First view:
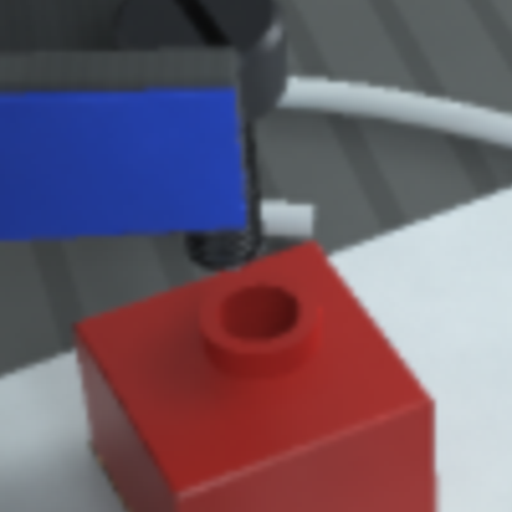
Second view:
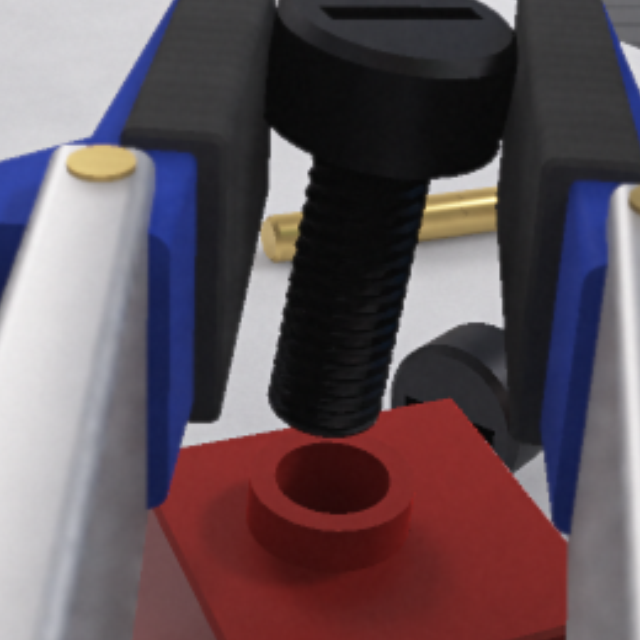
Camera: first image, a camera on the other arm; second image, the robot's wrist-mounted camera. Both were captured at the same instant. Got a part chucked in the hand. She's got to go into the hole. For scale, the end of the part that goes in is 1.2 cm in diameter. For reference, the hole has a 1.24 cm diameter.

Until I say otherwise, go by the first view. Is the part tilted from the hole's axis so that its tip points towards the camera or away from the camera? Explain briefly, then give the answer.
If it were straight, the part would be seen about 49° from end-on
It's seen about 45° from end-on
Its back end leans 49 - 45 = 4° towards the camera, so its tip points away from the camera
Answer: Away
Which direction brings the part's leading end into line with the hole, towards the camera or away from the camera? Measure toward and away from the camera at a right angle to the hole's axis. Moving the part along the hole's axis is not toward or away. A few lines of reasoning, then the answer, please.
The first view: tip at (225, 245), hole at (259, 312)
The second view: tip at (323, 405), hole at (332, 477)
Let g be the gap along the axis, d the offset away from the first view's camera, and s the offset to the right in the first view
s ≈ -4.0 mm
In the first view it looks 10.3 mm out along the axis: 0.74 g + 0.68 d + 0.01 s = 10.3
In the second view it looks -1.8 mm across the axis (right is positive): -0.99 d - 0.12 s = -1.8
Solving: g = 11.9 mm, d = 2.3 mm
Answer: Towards
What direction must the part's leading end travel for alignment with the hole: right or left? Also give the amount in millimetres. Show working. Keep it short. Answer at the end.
Tip at (225, 245), hole at (259, 312)
Gap along the axis ≈ 11.9 mm
Pushed straight in, it lands at (231, 305)
Its miss has a component of 26.9 px left
Scale that way ≈ 6.72 px/mm
Offset = 26.9 / 6.72 = 4.0 mm
Answer: Right, 4.0 mm
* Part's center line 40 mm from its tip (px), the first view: (200, 35)
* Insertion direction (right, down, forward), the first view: [-0.01, 0.75, 0.66]
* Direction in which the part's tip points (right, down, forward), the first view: [-0.01, 0.70, 0.72]
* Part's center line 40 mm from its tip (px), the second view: (396, 47)
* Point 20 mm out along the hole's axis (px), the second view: (351, 318)
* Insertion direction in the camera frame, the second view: [-0.12, 0.90, 0.41]
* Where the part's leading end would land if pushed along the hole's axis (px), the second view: (313, 500)
